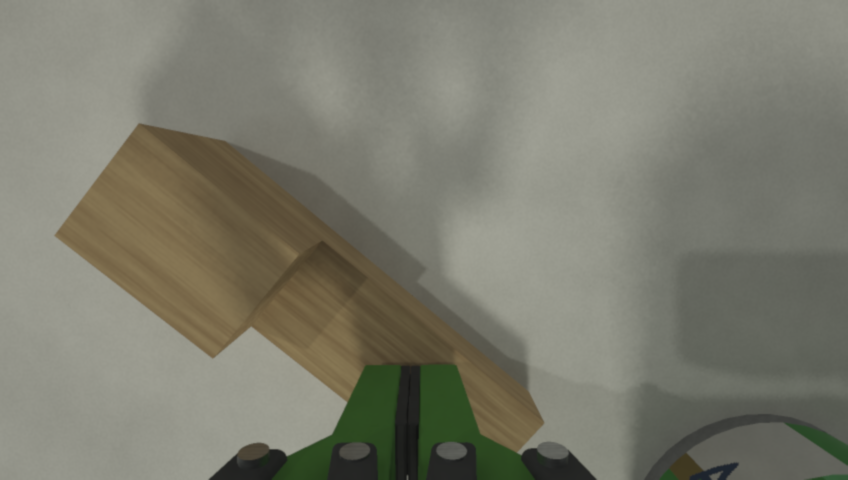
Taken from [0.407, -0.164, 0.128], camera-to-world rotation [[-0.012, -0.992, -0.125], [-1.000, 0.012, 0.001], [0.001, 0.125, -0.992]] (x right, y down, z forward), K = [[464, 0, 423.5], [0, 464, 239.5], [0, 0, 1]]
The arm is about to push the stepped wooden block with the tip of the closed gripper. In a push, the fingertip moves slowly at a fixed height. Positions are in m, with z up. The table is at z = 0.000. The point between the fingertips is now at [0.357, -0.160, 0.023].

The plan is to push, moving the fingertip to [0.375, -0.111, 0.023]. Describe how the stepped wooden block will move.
It slides, and turns clockwise by about 15° (seen from above).

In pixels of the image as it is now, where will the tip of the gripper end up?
[198, 322]

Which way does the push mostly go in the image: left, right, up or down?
left

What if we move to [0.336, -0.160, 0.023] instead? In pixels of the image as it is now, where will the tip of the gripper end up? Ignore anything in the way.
[412, 474]

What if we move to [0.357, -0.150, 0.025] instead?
[366, 396]
